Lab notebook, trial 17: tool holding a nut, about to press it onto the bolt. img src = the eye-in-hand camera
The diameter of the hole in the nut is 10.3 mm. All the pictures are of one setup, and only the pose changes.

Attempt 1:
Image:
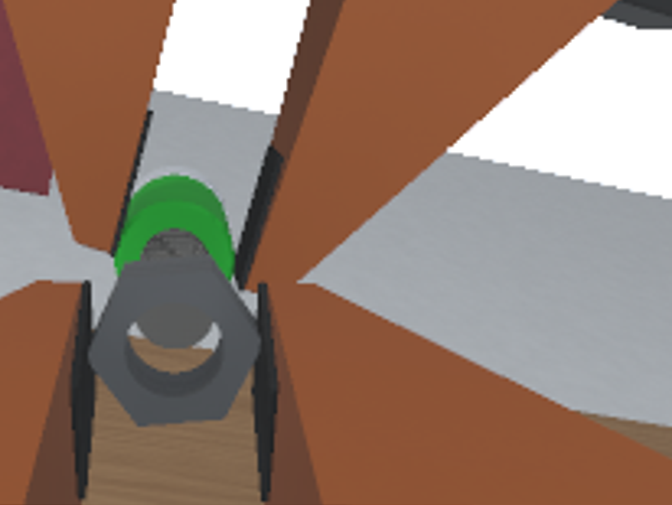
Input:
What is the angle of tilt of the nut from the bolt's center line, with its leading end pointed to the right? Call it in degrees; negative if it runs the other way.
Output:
0

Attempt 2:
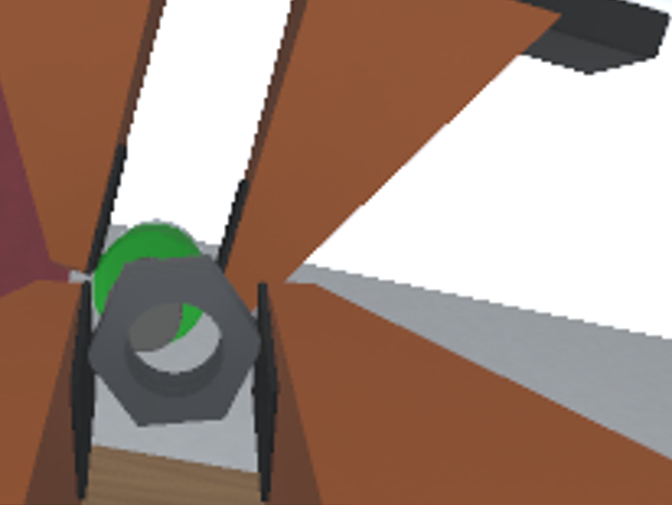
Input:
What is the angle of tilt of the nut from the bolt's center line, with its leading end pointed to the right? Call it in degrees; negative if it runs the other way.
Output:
-1

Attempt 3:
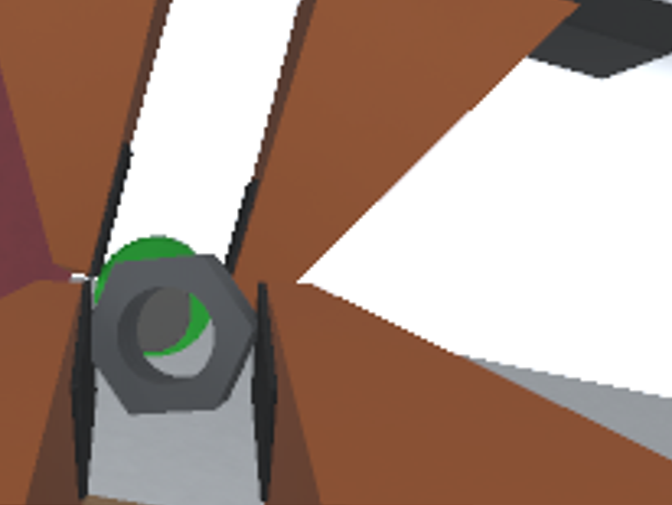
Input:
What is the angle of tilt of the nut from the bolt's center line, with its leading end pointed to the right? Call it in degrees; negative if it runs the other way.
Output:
+12

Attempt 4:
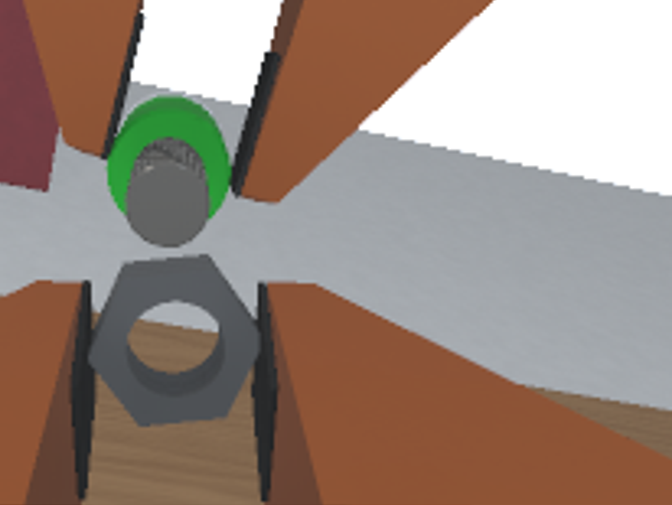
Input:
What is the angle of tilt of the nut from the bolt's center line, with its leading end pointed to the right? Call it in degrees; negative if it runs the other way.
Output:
-2

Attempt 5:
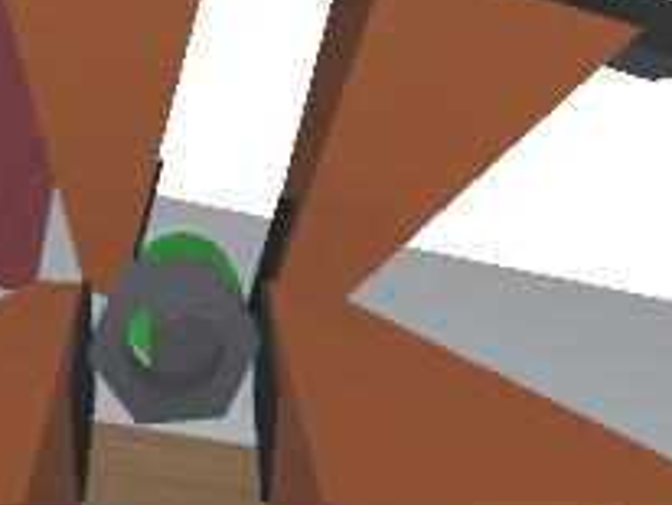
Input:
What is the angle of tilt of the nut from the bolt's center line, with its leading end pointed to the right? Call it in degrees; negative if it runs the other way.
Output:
+1

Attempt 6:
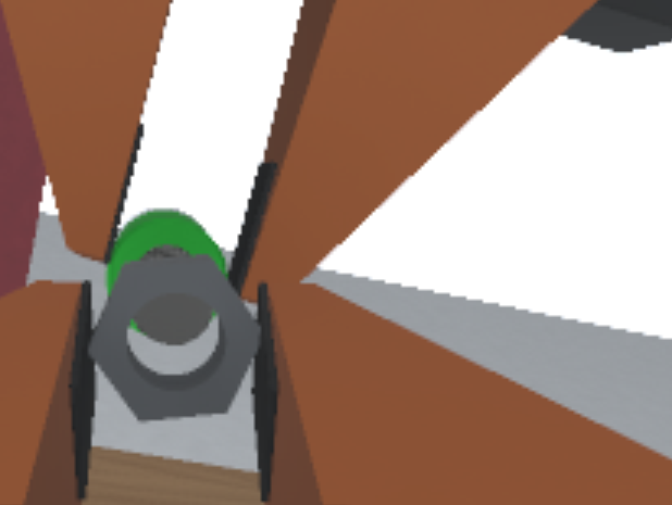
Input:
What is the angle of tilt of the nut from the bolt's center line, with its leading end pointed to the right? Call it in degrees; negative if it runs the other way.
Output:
-1

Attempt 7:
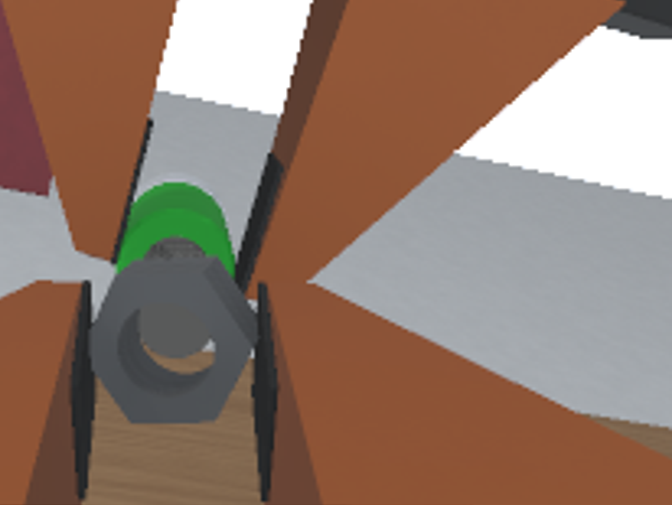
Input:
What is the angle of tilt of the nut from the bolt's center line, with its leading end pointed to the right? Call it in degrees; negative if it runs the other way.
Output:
+13

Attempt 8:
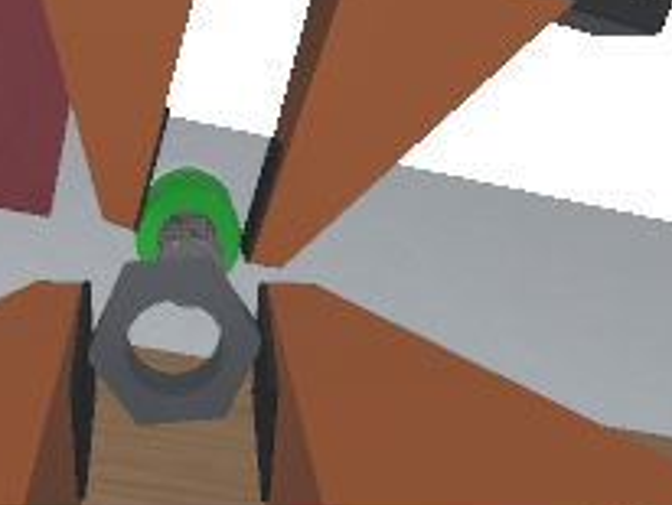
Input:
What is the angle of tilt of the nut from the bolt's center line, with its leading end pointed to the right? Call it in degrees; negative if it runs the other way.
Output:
0
